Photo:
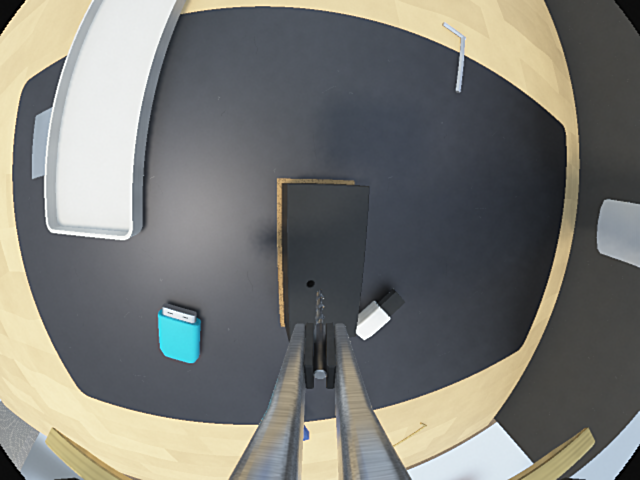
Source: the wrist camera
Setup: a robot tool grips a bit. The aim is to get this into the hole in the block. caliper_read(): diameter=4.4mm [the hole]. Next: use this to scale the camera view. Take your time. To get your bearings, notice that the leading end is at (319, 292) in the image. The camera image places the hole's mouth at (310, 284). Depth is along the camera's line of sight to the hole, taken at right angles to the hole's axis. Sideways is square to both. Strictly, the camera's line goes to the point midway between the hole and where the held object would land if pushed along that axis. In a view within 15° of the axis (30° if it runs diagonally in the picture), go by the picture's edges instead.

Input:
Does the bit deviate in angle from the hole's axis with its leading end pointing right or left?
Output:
right
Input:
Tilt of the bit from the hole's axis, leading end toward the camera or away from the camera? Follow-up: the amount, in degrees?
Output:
away, 10 degrees
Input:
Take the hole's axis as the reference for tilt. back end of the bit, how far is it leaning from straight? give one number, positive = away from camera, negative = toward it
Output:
-10°
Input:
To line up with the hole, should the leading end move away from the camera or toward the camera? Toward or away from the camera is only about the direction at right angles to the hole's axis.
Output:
away
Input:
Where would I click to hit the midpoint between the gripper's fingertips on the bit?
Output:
(319, 335)
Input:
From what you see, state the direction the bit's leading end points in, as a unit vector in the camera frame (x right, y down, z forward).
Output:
[0.00, -0.19, 0.98]
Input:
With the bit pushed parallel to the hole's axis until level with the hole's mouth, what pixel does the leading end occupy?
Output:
(306, 269)
